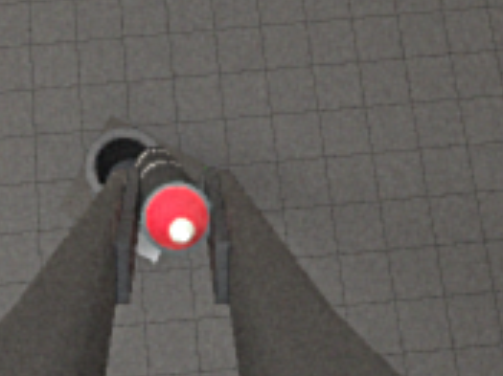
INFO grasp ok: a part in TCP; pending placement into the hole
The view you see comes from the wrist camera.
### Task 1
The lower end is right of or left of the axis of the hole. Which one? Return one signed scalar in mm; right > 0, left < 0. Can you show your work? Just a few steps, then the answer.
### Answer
Lower end at (155, 165), hole at (124, 165)
Gap along the axis ≈ 1.2 mm
Pushed straight in, it lands at (155, 165)
Its miss has a component of 31.0 px right
Scale that way ≈ 3.83 px/mm
Offset = 31.0 / 3.83 = 8.1 mm
Answer: 8.1
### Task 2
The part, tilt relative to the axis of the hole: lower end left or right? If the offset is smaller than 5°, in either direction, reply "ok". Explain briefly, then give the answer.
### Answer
Lower end at (155, 165)
50 mm back along its center line: (163, 186)
If it were straight, that would be at (149, 123)
The difference has a component of 14.5 px right
At about 5.13 px/mm, that's 14.5 / 5.13 = 2.8 mm
Its top leans asin(2.8 / 50) = 3° that way, so its lower end points left
Answer: ok
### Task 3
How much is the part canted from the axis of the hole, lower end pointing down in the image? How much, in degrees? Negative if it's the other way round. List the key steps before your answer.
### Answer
Lower end at (155, 165)
50 mm back along its center line: (163, 186)
If it were straight, that would be at (149, 123)
The difference has a component of 61.0 px down in the image
At about 5.05 px/mm, that's 61.0 / 5.05 = 12.1 mm
Its top leans asin(12.1 / 50) = 14° that way, so its lower end points up in the image
Answer: -14
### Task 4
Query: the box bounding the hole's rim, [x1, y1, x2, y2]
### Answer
[95, 137, 153, 194]
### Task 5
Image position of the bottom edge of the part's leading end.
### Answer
(155, 180)
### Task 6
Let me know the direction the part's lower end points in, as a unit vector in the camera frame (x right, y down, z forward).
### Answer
[-0.06, 0.00, 1.00]
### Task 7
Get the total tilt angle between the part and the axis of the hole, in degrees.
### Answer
14°
